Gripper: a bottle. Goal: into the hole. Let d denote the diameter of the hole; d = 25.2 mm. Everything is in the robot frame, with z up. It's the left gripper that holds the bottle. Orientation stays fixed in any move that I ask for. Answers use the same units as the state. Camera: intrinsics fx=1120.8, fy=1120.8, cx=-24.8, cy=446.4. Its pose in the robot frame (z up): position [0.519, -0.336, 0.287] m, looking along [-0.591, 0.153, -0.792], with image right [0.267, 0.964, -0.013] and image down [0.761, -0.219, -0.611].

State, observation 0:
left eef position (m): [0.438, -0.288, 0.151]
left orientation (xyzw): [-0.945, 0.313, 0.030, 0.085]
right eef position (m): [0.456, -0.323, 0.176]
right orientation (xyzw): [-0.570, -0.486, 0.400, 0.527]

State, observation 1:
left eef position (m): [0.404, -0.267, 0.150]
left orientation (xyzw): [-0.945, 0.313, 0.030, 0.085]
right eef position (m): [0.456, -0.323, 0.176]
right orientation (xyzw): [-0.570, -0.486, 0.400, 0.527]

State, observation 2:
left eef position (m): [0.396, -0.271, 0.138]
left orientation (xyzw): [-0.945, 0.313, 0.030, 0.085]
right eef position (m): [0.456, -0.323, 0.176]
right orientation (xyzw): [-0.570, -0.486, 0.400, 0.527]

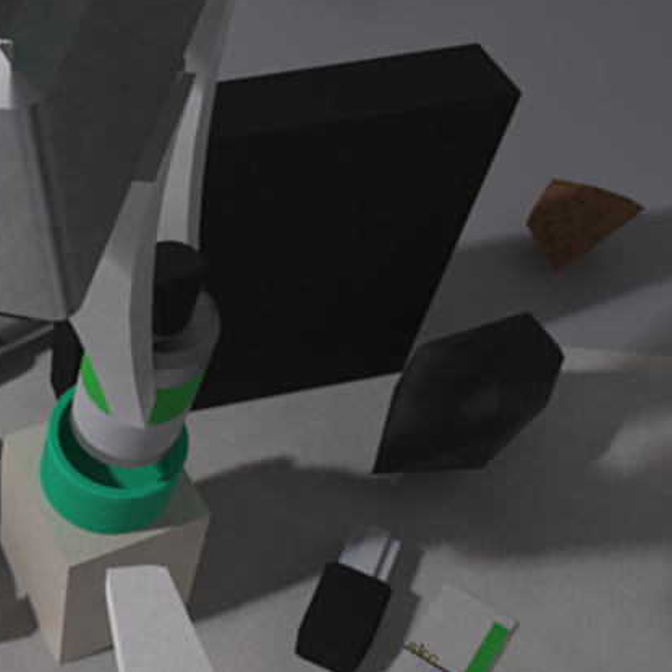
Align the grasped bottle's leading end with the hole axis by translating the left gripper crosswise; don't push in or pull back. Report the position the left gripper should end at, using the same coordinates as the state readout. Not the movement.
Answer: [0.395, -0.271, 0.138]
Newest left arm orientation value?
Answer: [-0.945, 0.313, 0.030, 0.085]
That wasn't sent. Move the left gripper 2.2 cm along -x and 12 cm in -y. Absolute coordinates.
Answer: [0.374, -0.391, 0.138]
